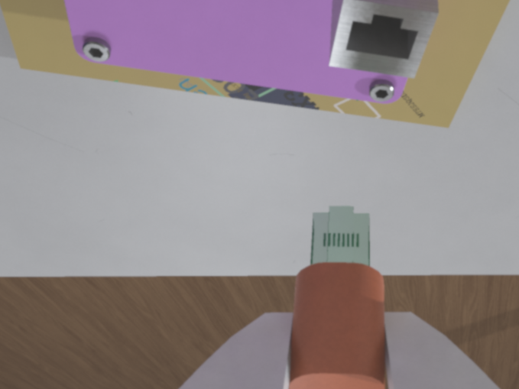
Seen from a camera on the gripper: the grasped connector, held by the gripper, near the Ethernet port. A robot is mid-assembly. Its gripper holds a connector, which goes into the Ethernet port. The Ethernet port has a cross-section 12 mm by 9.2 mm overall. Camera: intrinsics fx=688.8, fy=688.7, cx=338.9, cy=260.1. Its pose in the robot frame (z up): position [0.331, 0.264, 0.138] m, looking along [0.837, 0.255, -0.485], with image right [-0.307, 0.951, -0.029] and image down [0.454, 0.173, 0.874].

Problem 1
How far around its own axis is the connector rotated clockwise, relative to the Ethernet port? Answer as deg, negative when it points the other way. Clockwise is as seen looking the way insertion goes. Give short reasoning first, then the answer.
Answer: Across its tip, its midline runs from x=313, y=221 to x=369, y=222
Matched to the Ethernet port, that would run from x=313, y=218 to x=368, y=225
So it's rolled about 10° anticlockwise
=> -10
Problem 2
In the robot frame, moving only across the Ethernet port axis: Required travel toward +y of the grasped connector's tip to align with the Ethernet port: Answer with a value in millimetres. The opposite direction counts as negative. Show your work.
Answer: Move to the right ≈ 7.2 mm, along [-0.32, 0.95, 0.00]
Move away from the viewer ≈ -31.3 mm, along [0.95, 0.32, 0.00]
y: 7.2 × 0.95 + -31.3 × 0.32 = -3.2 mm
=> -3.2
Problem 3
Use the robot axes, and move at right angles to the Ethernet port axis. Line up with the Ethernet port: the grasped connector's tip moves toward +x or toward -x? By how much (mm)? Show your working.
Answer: Move to the right ≈ 7.2 mm, along [-0.32, 0.95, 0.00]
Move away from the viewer ≈ -31.3 mm, along [0.95, 0.32, 0.00]
x: 7.2 × -0.32 + -31.3 × 0.95 = -32.0 mm
=> 32.0 mm -x
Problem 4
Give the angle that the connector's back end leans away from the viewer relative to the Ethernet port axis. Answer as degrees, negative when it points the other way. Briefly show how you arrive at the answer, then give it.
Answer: If it were straight, the connector would be seen about 58° from end-on
It's seen about 52° from end-on
Its back end leans 58 - 52 = 6° toward the viewer, so its tip points away from the viewer
=> -6
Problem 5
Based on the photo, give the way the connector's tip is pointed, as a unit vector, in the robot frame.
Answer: [0.10, 0.03, -0.99]
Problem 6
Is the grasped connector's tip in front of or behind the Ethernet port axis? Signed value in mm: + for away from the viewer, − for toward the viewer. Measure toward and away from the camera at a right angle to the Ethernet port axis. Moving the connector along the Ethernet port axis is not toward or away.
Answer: 31.3
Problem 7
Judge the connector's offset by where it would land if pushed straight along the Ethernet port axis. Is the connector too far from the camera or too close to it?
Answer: Too far from the camera, by 31.3 mm.
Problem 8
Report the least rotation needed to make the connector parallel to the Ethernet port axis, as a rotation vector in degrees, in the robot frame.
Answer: [-1, 6, 0]
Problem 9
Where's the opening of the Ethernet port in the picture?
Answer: x=381, y=40
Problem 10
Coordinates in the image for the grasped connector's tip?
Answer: x=341, y=221
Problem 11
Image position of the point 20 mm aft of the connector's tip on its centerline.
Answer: x=339, y=303
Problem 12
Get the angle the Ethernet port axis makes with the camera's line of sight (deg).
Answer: 43
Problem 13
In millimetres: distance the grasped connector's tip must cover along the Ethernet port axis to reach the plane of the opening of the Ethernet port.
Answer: 19.6 mm
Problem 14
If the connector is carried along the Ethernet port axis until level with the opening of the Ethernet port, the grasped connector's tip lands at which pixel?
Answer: x=343, y=147
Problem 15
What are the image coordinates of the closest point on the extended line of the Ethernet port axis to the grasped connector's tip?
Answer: x=381, y=124
